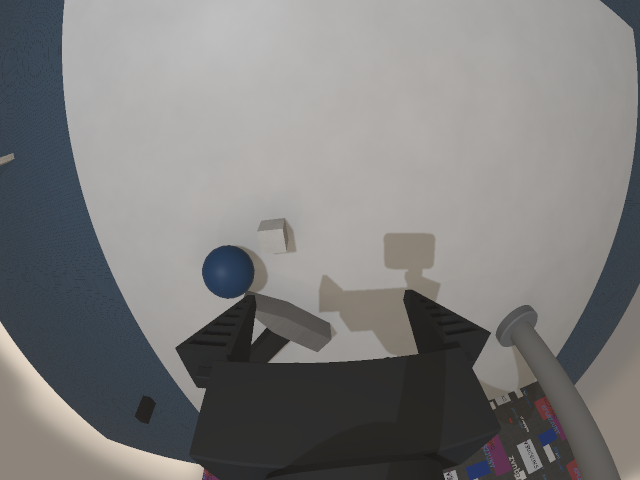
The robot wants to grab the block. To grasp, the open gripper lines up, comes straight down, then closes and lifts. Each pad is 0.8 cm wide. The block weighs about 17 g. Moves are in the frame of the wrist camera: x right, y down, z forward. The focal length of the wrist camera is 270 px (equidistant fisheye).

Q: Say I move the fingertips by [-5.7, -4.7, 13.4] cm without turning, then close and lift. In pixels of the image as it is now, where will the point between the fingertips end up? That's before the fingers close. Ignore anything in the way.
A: [271, 226]

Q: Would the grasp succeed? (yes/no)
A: yes
